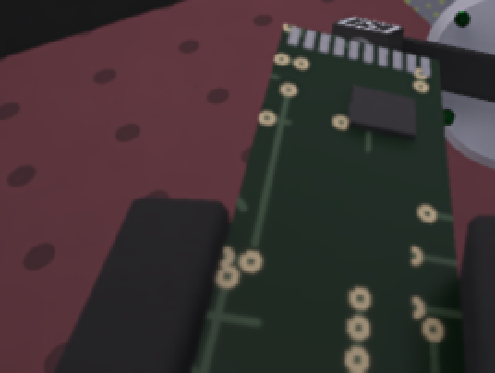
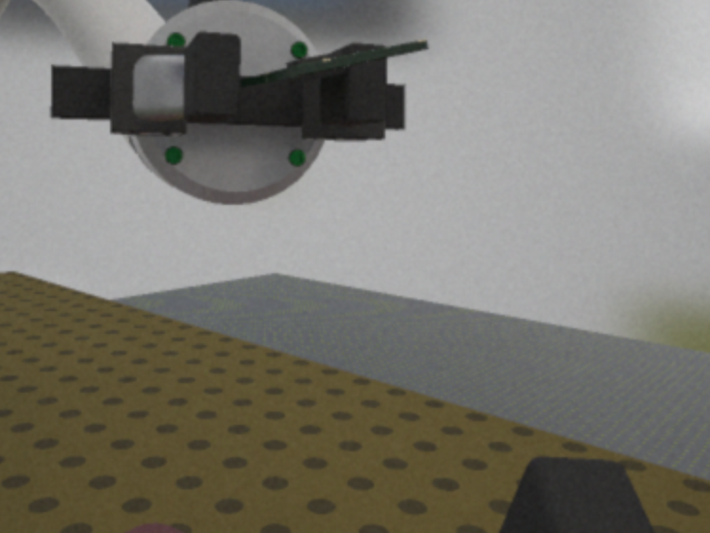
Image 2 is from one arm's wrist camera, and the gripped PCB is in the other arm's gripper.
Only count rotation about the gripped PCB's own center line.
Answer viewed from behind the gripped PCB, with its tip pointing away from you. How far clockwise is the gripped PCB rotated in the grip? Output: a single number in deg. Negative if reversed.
14

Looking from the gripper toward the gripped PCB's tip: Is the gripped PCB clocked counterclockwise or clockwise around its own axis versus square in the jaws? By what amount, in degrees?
Clockwise, 14°

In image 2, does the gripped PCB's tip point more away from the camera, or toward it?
Toward
